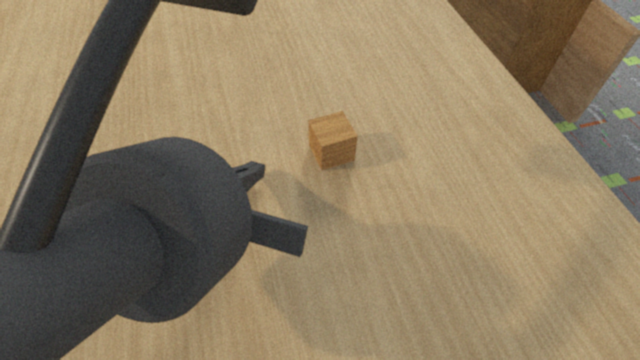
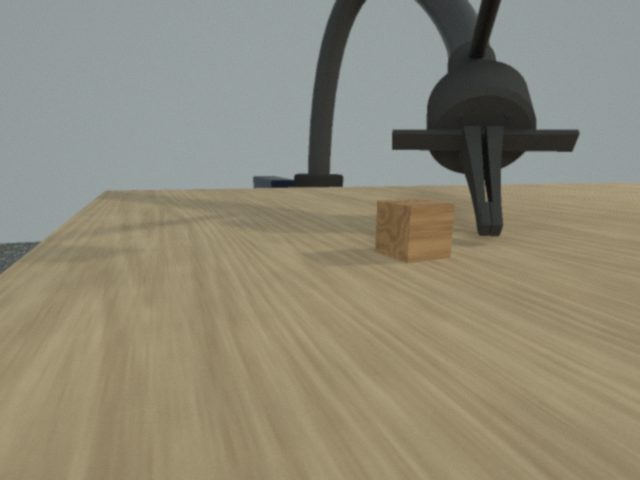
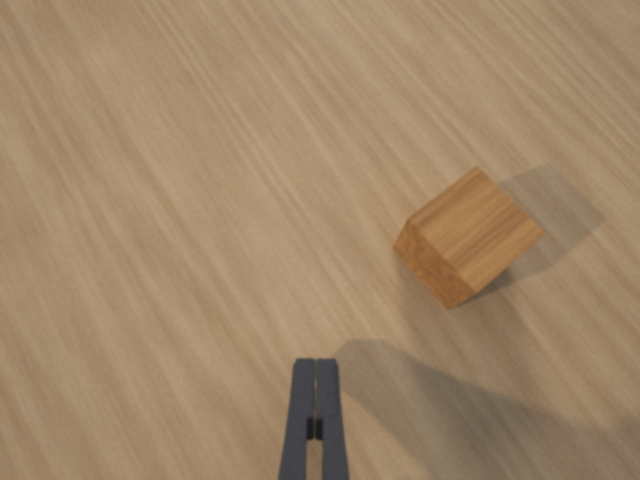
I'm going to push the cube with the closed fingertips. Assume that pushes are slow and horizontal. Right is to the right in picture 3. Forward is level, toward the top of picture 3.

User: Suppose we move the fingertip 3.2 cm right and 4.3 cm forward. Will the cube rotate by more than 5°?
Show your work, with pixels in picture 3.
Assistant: The push goes from [315, 369] to [408, 240].
In picture 3, it goes mostly up.
The center of mass is at [461, 241]. Projected to the push's height, it's at [456, 246].
The push's line passes left of the center of mass.
Pushing up, left of the center of mass, turns it clockwise.
Answer: Yes.

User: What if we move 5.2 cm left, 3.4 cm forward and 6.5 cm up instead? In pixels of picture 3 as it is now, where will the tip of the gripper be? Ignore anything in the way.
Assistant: [57, 174]

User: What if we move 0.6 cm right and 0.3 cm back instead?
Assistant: [335, 380]

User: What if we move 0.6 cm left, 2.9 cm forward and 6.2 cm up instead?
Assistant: [289, 209]

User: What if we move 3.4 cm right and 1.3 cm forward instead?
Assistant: [420, 329]
